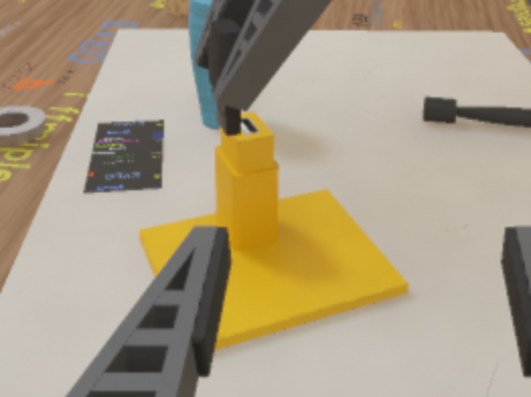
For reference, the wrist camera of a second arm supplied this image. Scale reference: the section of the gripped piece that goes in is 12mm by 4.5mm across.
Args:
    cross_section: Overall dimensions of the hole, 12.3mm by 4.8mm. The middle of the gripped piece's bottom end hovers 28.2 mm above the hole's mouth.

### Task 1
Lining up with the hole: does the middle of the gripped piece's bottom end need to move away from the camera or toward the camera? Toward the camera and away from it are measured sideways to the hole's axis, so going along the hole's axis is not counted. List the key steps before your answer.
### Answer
Bottom at x=229, y=127, hole at x=246, y=125
Gap along the axis ≈ 28.2 mm
Pushed straight in, it lands at x=229, y=211
Its miss has a component of 84.7 px toward the camera
Scale that way ≈ 1.48 px/mm
Offset = 84.7 / 1.48 = 57.2 mm
Final answer: Away

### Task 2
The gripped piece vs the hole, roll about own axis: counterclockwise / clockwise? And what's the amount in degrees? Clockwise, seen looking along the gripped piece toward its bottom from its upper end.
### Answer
5° clockwise

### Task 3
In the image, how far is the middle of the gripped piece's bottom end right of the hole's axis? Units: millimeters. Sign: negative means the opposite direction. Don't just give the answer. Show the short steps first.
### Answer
Bottom at x=229, y=127, hole at x=246, y=125
Gap along the axis ≈ 28.2 mm
Pushed straight in, it lands at x=229, y=211
Its miss has a component of 17.2 px left
Scale that way ≈ 3.02 px/mm
Offset = 17.2 / 3.02 = 5.7 mm
Final answer: -5.7

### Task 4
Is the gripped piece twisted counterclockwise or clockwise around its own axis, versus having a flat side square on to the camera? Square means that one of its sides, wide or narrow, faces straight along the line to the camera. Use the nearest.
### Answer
Counterclockwise

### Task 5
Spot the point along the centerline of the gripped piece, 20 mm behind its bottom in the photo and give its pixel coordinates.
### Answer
x=227, y=62

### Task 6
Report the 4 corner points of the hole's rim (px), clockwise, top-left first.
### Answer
x=235, y=119, x=247, y=117, x=258, y=131, x=246, y=133

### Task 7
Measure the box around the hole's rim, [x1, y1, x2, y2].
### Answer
[235, 117, 258, 133]

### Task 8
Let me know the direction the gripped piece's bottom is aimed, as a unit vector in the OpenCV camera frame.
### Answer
[-0.03, 0.96, 0.29]

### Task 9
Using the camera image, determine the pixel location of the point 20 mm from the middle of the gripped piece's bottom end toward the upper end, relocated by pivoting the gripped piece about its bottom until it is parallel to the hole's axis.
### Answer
x=229, y=63

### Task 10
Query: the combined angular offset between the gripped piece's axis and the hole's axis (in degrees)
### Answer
4
